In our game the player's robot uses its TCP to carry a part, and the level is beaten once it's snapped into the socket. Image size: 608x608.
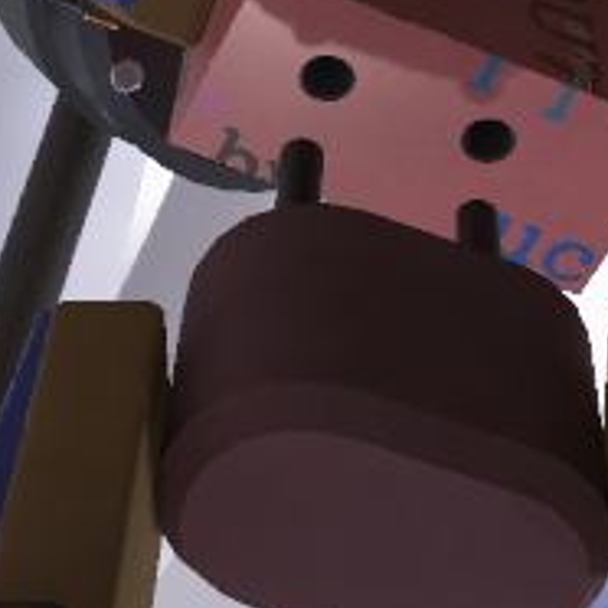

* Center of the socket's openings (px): [408, 109]
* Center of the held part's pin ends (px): [390, 182]
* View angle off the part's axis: 42°
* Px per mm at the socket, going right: 9.4

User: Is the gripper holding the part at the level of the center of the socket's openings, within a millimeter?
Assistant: No
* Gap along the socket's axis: 10 mm
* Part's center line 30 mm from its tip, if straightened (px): [389, 447]
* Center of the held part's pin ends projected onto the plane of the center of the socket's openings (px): [390, 111]

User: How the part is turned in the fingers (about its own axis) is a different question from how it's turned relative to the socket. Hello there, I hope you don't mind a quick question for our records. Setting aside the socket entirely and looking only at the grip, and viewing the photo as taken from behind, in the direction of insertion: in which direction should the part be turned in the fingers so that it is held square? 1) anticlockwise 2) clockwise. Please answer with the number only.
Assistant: 1

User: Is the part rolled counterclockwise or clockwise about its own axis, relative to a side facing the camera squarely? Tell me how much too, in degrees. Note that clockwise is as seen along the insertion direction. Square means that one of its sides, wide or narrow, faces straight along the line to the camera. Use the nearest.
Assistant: Clockwise, 22°

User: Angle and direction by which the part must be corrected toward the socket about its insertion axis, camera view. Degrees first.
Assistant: 2° clockwise

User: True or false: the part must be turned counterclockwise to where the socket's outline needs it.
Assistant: False
